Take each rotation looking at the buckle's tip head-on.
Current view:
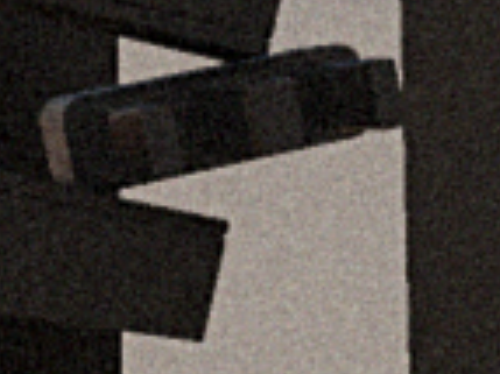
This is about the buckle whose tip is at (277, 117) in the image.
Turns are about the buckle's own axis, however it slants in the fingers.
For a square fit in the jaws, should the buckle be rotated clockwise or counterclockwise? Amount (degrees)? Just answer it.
clockwise, 25.0°
